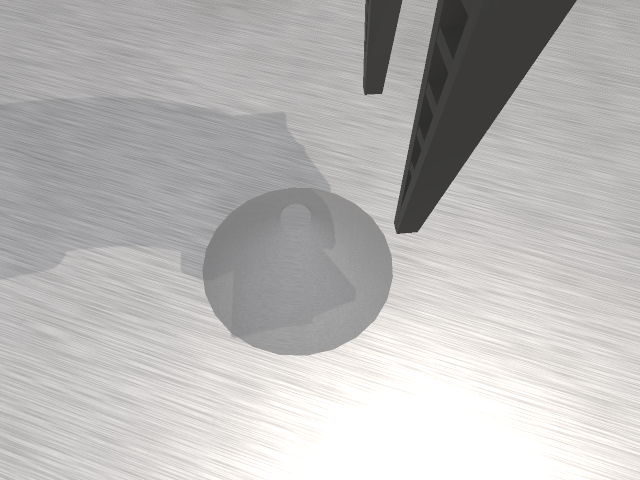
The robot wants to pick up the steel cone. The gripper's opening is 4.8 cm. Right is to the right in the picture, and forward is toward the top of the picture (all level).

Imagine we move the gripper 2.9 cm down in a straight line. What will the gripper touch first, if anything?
Nothing
